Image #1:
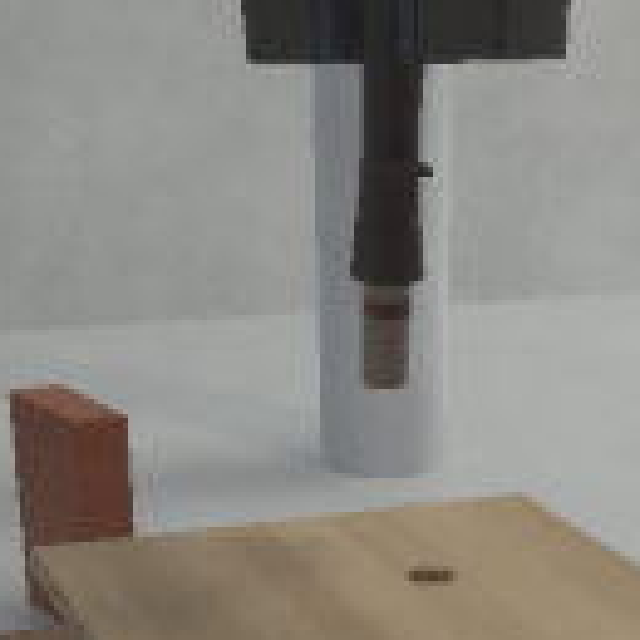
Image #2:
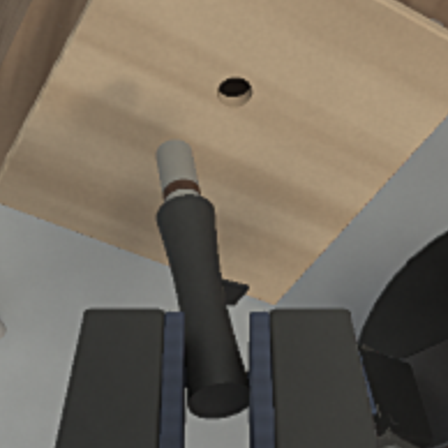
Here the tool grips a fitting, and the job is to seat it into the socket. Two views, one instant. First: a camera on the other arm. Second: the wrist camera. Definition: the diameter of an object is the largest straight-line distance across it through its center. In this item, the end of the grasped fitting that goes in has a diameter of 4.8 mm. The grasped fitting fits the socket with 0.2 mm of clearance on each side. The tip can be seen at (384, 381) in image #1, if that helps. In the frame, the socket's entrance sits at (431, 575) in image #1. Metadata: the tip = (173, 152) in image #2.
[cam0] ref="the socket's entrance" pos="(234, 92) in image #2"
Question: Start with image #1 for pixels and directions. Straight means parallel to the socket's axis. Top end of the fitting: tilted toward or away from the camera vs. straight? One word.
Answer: toward
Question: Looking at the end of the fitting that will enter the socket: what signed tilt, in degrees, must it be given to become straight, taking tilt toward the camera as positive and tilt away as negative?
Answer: 7.8°
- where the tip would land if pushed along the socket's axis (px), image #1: (384, 548)
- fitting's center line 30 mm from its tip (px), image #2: (208, 337)
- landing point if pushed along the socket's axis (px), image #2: (170, 70)
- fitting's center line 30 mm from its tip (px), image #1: (393, 71)
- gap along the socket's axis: 18 mm
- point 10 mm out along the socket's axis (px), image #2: (239, 136)
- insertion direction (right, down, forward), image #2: [-0.05, -0.79, 0.61]
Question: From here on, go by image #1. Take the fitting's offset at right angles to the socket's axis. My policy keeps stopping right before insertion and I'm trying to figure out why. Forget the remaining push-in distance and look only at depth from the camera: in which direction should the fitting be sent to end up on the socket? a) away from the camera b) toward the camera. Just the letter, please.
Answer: b
